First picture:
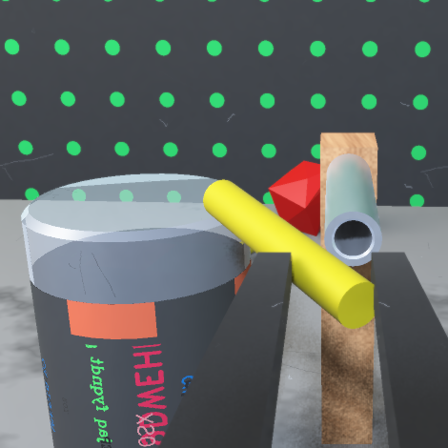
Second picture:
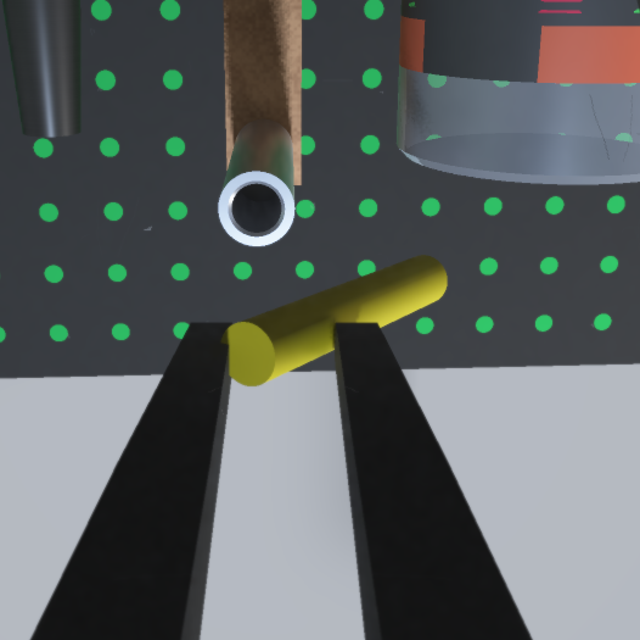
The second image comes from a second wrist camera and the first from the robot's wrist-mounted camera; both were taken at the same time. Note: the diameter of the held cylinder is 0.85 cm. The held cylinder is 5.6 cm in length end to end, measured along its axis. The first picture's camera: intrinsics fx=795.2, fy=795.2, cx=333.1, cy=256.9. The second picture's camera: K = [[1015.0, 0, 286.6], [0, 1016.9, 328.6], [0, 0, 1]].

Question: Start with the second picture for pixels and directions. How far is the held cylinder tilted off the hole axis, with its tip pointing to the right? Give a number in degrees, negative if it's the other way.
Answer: 30
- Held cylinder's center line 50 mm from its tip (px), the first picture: (341, 291)
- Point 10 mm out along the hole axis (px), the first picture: (354, 254)
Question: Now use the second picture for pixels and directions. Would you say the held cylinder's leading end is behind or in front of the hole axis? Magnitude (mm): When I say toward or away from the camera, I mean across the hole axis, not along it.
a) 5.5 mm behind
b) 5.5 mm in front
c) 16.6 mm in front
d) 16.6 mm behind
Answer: d
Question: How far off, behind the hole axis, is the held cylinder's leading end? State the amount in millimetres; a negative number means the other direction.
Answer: 16.6
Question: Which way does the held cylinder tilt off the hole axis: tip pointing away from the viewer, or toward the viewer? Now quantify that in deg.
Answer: Away, 12 degrees
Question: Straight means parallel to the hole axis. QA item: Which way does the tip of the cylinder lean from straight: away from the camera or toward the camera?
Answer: The tip leans 12° away from the camera.
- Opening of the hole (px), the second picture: (256, 209)
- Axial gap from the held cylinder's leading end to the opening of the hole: 5.0 mm
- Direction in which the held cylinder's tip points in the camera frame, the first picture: [-0.52, -0.38, 0.77]
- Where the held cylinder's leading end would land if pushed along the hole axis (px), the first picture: (224, 192)
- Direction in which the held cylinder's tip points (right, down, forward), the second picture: [0.52, -0.21, 0.83]
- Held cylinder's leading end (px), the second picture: (424, 279)
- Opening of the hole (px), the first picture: (353, 239)
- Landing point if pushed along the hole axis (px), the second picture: (420, 270)
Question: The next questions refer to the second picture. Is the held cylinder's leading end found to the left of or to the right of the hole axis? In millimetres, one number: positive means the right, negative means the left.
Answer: 26.5
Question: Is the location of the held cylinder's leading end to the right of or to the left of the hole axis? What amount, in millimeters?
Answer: Right, 26.5 mm
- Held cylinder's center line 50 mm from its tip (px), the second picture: (271, 344)
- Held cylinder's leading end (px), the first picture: (221, 198)
